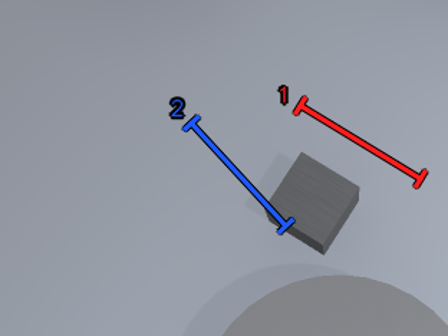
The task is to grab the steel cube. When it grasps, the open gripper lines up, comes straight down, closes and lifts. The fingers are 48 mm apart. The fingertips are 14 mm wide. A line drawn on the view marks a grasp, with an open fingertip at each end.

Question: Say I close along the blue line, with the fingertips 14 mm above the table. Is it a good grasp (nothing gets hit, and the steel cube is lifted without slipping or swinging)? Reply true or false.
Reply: false
